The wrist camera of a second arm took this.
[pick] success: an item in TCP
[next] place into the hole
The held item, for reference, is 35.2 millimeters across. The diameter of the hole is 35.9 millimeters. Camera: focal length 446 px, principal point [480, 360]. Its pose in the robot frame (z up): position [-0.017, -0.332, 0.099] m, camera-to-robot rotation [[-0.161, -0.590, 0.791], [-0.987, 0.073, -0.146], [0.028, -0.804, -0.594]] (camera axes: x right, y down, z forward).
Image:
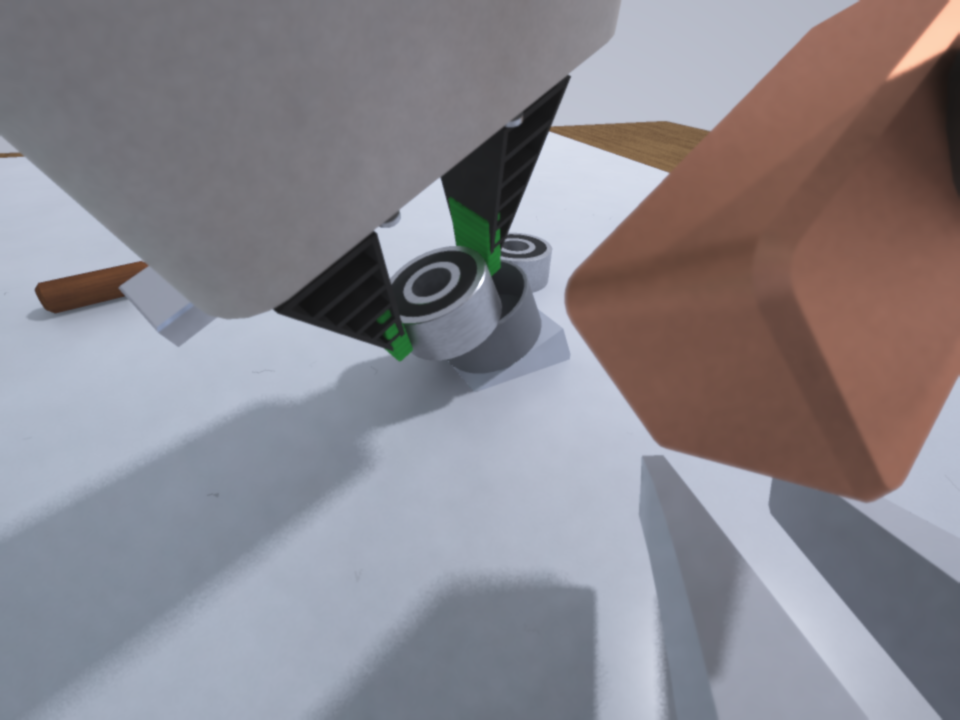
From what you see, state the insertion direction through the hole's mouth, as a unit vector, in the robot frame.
[0.14, -0.38, -0.92]
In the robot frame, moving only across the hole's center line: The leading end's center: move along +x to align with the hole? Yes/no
yes
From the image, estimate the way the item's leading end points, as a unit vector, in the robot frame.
[0.14, -0.38, -0.92]
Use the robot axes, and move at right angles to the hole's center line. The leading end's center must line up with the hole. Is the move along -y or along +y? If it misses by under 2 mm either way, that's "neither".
-y
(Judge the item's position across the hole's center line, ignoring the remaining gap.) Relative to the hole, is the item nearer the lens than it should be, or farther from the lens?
Nearer
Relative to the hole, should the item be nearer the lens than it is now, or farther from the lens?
Farther
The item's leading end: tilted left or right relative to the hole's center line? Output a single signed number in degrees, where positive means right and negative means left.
0
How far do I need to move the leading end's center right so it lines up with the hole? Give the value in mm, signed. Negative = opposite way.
10.5
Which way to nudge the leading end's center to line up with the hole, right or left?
right
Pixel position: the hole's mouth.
[473, 295]
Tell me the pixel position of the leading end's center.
[451, 319]
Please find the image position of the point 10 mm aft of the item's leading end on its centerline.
[439, 297]
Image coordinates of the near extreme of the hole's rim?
[490, 325]
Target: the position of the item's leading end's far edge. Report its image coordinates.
[439, 291]
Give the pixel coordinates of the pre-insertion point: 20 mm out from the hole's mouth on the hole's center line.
[452, 248]
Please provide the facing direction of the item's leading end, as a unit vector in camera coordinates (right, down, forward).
[0.32, 0.63, 0.71]
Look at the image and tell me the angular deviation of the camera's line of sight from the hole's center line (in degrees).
53
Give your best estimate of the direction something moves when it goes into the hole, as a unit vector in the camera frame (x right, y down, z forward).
[0.32, 0.63, 0.71]
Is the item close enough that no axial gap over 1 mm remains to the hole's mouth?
yes
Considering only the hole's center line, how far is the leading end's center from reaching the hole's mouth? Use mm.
0.2 mm
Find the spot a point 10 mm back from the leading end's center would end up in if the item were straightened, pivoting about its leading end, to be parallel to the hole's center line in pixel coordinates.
[439, 297]
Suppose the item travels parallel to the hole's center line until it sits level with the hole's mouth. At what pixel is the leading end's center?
[451, 319]
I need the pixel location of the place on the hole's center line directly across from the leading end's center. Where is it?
[473, 294]
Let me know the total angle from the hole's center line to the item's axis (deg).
0
